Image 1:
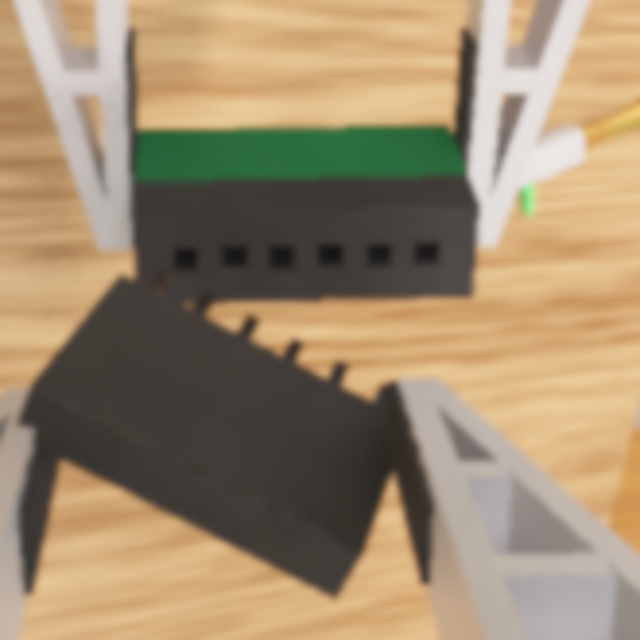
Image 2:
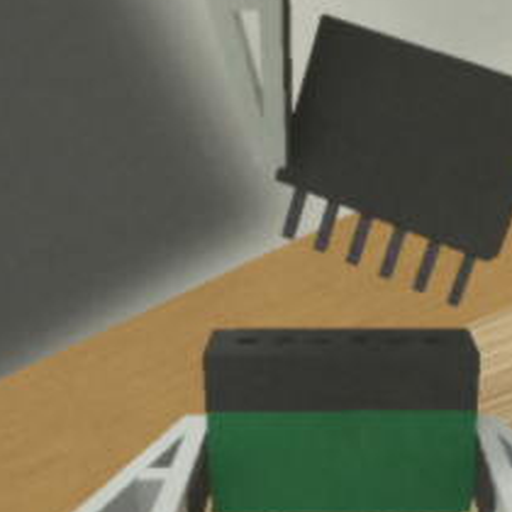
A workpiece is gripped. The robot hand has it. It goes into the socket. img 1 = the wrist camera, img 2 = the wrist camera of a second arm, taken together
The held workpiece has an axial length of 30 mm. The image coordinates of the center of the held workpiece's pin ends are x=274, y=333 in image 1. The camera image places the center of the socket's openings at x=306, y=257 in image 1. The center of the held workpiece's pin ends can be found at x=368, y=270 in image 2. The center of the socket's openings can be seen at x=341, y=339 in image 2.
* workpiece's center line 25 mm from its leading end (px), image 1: x=200, y=465
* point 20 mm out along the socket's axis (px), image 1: x=319, y=351
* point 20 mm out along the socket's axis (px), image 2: x=341, y=190
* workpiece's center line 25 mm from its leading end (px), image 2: x=428, y=87
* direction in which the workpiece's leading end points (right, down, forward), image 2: [-0.30, 0.89, 0.34]
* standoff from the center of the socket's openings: 8.5 mm
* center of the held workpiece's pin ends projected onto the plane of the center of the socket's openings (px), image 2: x=367, y=329
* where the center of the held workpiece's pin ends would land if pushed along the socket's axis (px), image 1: x=270, y=295

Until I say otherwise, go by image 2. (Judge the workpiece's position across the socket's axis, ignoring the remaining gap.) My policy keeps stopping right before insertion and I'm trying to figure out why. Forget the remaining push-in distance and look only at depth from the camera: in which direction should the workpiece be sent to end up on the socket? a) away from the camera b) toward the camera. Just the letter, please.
b

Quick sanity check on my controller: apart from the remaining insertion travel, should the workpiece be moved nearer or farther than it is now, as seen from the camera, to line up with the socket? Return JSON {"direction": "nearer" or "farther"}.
{"direction": "nearer"}

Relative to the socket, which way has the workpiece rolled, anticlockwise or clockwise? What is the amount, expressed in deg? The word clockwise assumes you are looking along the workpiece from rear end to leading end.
clockwise, 23°

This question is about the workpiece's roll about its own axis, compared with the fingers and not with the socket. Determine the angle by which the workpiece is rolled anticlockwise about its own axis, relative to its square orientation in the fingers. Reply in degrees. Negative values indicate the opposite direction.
-23

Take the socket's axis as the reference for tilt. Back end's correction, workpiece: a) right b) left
b

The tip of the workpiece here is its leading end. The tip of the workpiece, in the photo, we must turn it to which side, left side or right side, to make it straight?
right
